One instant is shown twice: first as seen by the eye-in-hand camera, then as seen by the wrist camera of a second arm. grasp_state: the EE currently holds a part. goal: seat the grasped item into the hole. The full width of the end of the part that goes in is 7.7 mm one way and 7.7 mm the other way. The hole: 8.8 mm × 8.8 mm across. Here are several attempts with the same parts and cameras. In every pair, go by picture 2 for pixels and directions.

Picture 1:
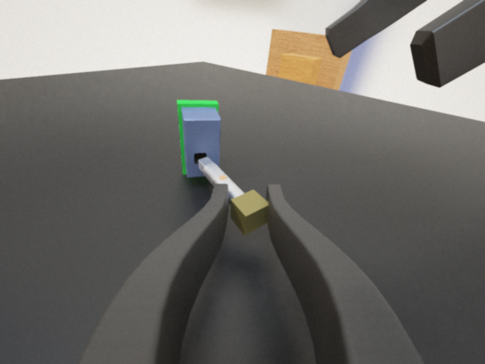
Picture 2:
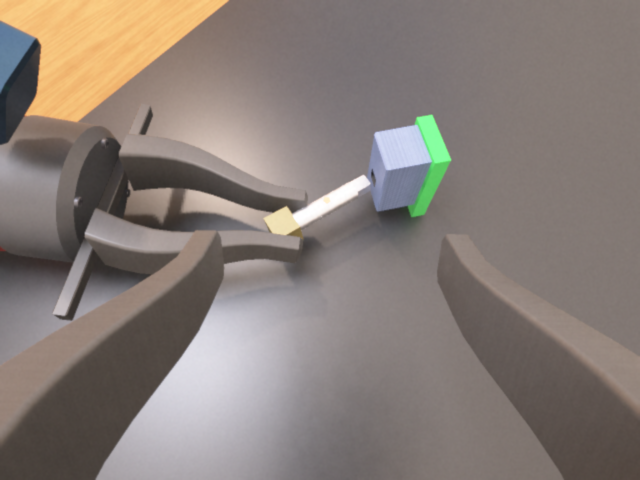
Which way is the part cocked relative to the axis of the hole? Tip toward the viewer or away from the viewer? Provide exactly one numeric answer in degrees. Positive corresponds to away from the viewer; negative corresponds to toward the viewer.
8.5
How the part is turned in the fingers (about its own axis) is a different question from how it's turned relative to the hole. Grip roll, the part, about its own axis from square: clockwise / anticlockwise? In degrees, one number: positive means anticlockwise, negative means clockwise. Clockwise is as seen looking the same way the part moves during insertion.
-2.1
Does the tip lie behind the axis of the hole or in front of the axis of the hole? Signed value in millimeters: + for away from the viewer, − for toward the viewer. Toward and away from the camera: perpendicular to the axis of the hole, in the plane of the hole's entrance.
0.2
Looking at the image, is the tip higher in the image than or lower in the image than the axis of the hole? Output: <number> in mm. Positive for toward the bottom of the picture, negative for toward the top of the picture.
2.0
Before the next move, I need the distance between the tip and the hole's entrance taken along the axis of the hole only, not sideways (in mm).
4.0 mm

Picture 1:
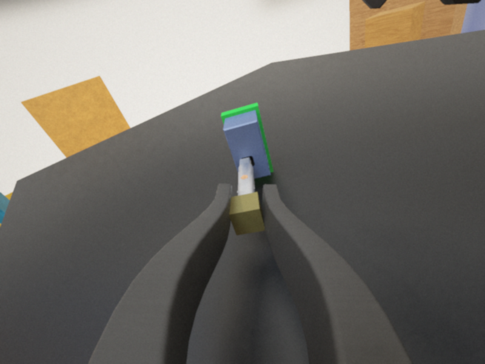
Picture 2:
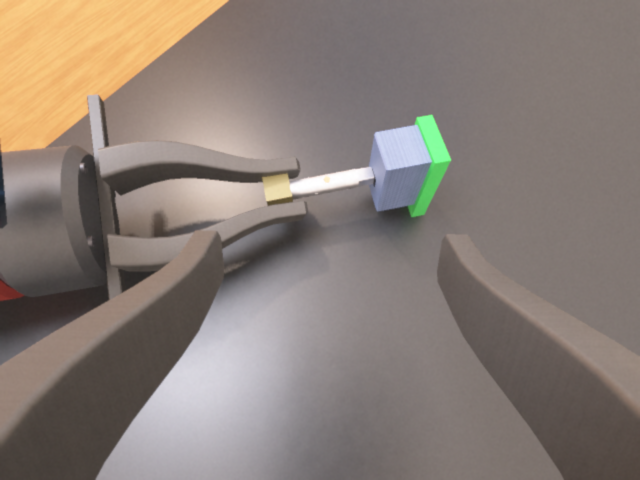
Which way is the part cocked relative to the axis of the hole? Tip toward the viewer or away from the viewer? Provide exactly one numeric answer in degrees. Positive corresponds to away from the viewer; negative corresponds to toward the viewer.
0.0
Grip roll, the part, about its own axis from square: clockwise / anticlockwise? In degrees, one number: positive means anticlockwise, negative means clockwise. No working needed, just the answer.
14.7
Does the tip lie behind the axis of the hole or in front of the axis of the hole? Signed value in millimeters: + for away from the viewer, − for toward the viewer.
0.8
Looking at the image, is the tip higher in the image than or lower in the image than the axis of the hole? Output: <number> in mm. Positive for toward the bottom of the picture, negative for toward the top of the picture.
-1.6
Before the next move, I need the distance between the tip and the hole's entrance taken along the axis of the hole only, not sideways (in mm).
0.1 mm

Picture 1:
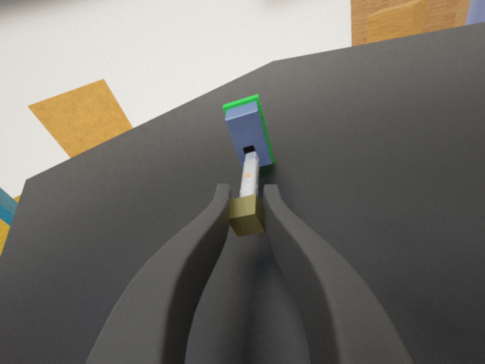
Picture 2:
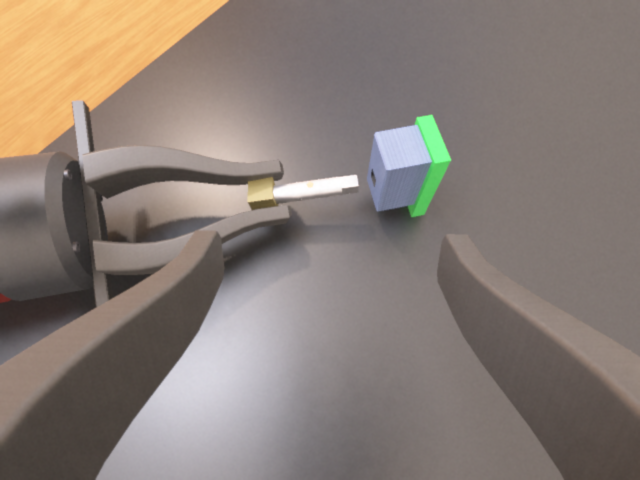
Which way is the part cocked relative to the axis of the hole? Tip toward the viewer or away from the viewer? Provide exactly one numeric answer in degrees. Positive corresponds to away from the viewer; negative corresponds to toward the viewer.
-8.3
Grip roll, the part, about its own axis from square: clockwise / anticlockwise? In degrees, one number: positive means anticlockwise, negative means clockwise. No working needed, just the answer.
22.9
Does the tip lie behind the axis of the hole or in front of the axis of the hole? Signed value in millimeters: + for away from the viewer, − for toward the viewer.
-1.0
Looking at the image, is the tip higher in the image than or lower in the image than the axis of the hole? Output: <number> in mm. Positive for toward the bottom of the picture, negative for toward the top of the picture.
1.6
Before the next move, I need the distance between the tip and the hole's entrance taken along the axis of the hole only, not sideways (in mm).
9.6 mm
